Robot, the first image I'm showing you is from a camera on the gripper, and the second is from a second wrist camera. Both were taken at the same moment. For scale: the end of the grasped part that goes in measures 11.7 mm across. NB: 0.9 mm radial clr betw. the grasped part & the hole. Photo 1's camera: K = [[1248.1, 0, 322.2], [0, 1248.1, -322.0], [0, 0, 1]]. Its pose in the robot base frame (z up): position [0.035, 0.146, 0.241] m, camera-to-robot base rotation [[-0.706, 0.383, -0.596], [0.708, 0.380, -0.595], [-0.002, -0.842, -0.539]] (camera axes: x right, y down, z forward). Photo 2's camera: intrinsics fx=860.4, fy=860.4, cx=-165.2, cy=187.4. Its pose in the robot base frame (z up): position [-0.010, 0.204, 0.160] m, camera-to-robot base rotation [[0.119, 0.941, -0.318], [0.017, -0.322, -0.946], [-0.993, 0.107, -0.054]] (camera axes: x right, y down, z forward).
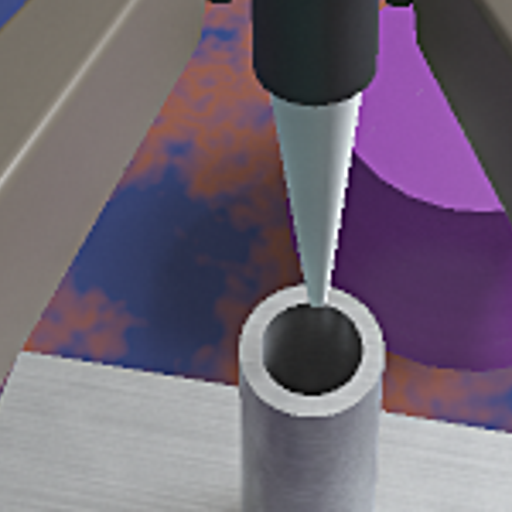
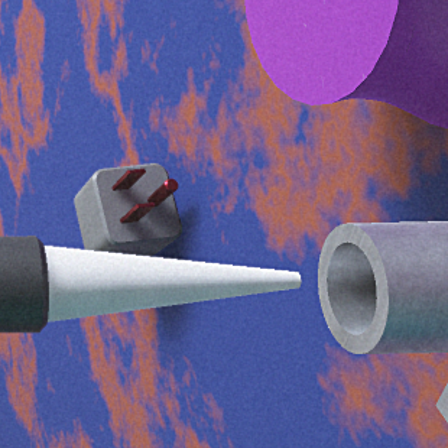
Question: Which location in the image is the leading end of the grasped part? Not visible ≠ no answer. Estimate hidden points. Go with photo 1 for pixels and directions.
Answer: (317, 300)
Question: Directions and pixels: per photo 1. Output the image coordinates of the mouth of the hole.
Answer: (311, 347)
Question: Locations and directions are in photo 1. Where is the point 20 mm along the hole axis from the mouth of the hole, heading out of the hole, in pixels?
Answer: (314, 237)
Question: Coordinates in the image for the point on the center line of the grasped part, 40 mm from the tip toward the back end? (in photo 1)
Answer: (315, 47)
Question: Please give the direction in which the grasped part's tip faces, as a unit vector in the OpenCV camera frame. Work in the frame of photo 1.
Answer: [0.01, 0.93, 0.37]
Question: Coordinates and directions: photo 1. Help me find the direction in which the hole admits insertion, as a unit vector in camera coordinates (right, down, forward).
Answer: [-0.02, 0.91, 0.42]
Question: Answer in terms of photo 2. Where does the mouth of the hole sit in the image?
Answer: (350, 288)
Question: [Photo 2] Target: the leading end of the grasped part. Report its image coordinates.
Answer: (297, 280)
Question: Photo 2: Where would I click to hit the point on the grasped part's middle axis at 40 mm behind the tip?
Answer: (22, 284)
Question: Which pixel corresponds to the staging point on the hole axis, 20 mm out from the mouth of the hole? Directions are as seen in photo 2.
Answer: (210, 291)
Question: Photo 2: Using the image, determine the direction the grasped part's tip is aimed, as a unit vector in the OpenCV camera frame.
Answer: [0.99, -0.03, -0.11]
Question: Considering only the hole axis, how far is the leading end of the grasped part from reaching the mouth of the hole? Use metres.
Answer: 0.0070 m
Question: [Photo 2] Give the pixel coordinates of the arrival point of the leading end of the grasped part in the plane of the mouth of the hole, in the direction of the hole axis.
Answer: (346, 279)
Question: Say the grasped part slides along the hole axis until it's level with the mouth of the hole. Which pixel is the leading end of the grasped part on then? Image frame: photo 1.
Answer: (316, 337)
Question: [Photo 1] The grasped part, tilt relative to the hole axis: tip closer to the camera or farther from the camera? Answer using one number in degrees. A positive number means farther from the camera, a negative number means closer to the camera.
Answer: -3
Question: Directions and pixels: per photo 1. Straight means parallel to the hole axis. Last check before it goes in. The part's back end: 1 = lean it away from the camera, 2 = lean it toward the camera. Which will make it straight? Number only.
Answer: 2
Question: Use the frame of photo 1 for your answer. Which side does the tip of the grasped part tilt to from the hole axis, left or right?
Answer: Right
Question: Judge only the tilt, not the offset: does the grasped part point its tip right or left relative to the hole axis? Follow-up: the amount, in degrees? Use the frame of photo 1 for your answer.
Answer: Right, 2°
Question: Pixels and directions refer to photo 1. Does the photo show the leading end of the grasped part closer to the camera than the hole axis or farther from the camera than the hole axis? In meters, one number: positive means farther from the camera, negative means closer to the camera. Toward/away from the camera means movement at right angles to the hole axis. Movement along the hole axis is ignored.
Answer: +0.0015
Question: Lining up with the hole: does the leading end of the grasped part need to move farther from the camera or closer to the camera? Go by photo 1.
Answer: Closer
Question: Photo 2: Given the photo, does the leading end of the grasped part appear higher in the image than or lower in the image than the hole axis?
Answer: Higher
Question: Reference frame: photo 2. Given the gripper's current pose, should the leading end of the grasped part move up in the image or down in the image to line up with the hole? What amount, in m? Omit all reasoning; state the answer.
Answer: Down, 0.0014 m
